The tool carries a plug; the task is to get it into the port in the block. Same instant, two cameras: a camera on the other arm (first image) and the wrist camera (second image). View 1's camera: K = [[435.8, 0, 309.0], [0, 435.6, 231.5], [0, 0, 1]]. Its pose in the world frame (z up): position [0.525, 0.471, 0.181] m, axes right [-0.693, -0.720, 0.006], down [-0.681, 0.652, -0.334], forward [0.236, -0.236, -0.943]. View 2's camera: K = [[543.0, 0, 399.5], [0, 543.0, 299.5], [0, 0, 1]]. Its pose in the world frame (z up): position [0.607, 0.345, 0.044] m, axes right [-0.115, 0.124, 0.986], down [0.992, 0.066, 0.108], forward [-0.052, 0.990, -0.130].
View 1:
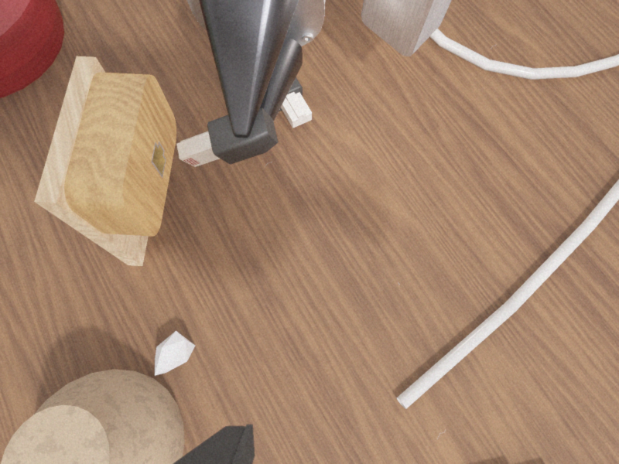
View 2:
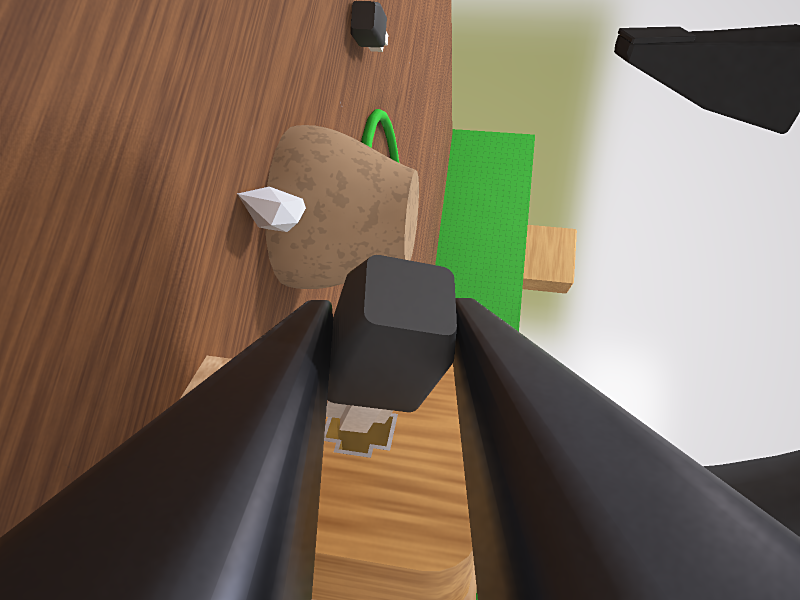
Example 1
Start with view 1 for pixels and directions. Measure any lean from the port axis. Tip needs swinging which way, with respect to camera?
Toward the camera.

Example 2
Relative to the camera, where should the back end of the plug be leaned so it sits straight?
Away from the camera

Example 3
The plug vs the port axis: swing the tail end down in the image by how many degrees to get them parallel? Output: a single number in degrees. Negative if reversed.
20

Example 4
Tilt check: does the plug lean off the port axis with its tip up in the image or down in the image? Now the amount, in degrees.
down, 20 deg

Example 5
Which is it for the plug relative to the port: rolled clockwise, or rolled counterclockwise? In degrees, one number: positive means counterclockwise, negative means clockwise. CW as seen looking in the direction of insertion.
11

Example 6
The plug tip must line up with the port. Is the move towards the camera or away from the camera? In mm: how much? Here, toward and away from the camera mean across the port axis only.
towards, 1.1 mm
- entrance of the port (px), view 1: (158, 160)
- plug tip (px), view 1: (185, 155)
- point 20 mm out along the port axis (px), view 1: (208, 163)
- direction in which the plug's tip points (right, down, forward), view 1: [-0.94, 0.27, 0.23]
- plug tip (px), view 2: (354, 403)
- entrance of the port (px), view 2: (359, 427)
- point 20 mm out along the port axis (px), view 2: (354, 357)
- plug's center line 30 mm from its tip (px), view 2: (396, 322)
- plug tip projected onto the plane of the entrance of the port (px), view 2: (357, 437)
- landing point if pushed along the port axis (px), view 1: (159, 154)
